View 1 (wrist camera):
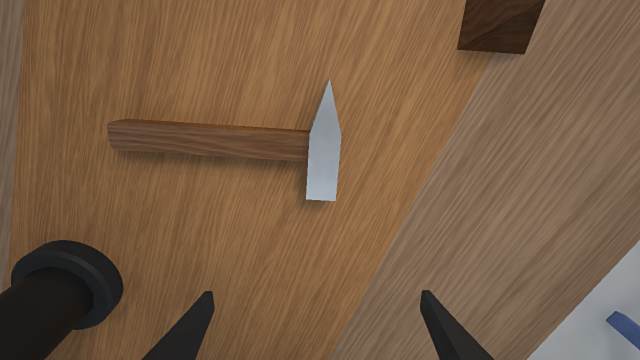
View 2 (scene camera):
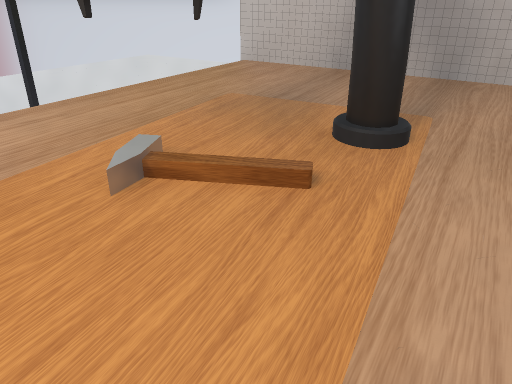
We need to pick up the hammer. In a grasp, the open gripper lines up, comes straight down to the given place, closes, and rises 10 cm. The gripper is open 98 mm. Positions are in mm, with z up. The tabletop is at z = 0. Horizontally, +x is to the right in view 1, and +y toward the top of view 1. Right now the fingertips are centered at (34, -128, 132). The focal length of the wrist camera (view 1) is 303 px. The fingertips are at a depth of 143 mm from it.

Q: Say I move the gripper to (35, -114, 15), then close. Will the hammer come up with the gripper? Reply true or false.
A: true

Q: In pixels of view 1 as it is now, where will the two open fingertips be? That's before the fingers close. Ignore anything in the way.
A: (258, 186) and (378, 185)

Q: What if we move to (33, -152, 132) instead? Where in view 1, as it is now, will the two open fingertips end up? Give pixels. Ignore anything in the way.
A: (215, 338) and (411, 337)

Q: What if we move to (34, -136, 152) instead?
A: (200, 350) and (433, 349)

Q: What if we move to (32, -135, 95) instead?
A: (230, 266) and (394, 265)

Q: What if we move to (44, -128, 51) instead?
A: (262, 220) and (397, 220)

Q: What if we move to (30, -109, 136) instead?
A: (196, 272) and (418, 272)

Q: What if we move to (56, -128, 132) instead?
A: (258, 299) and (465, 298)

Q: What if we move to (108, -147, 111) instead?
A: (361, 300) and (535, 300)

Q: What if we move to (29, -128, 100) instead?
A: (221, 260) and (393, 260)
